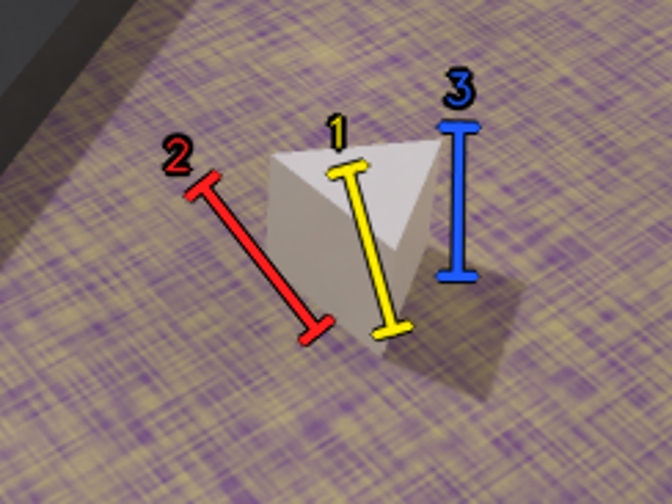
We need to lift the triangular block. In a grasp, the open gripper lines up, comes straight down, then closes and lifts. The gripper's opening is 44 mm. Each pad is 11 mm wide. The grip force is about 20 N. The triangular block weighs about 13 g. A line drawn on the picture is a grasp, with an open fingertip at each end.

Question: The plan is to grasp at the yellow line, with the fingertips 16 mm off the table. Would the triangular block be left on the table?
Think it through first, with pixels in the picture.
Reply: Open fingertips: (347, 169) and (392, 330)
Way in: clear.
The fingers overlap it by 13 mm from their tips.
Width at the pads: 28 mm
Once gripped, the pads press on it head-on.
Weight: about 13 g
Center of mass: (363, 235), 5 mm horizontally from the middle of where it's gripped
The pads can hold that.
Answer: No.
